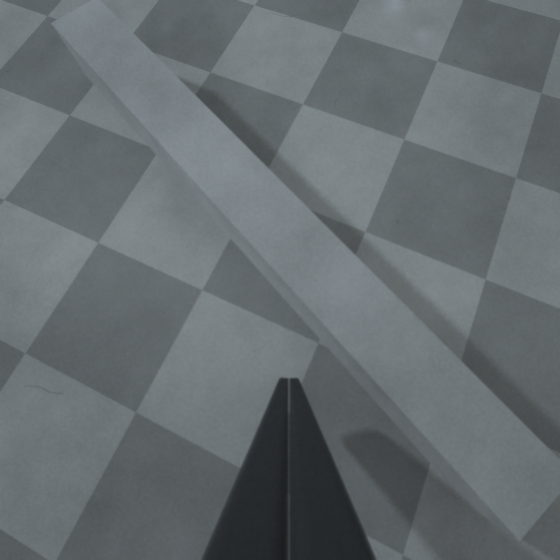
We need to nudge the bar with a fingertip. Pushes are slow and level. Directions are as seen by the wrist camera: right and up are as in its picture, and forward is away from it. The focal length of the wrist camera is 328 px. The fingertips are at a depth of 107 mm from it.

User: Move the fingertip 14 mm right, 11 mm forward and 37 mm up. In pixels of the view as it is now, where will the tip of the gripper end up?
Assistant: (326, 276)

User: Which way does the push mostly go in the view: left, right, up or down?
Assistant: up

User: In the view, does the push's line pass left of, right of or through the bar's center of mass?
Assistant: Right of it

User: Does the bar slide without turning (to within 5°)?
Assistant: No.

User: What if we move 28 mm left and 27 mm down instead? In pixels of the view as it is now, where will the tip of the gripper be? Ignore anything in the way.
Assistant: (204, 472)
